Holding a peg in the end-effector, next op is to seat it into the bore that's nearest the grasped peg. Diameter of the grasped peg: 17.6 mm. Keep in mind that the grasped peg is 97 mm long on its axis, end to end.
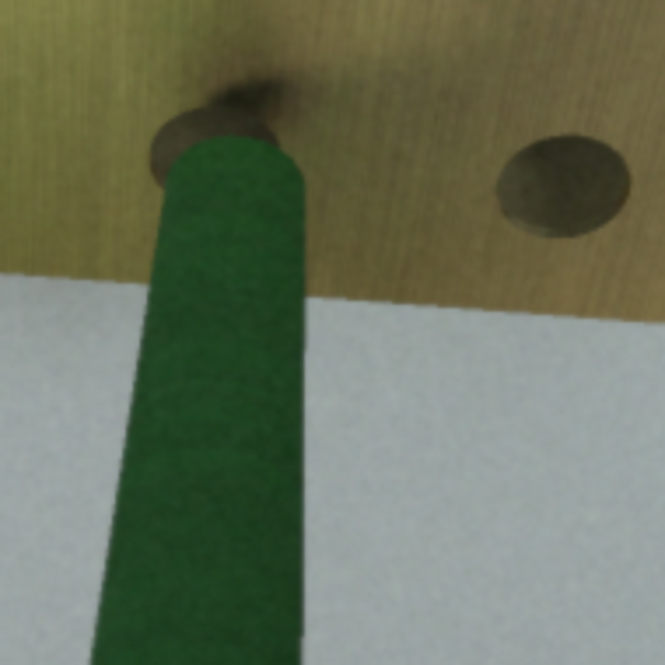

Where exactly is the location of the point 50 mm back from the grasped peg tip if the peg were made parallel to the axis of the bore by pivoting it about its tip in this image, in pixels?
[213, 589]
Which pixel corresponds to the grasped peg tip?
[236, 185]
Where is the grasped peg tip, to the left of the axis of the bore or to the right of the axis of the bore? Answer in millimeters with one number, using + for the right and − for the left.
2.8
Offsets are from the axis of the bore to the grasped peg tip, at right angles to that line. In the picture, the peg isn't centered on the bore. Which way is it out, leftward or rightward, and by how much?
Rightward, 2.8 mm
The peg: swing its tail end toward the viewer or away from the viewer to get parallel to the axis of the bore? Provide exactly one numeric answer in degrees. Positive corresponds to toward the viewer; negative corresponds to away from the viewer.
1
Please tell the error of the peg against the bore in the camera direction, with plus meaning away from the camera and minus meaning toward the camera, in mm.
-4.0 mm
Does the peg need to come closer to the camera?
No.
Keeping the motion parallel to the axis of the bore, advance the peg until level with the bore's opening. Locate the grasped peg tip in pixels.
[238, 138]
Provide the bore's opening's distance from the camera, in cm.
16.4 cm
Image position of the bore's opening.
[216, 160]
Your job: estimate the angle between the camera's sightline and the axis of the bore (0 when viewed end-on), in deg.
41°
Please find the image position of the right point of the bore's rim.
[283, 164]
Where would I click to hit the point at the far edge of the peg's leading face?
[232, 232]
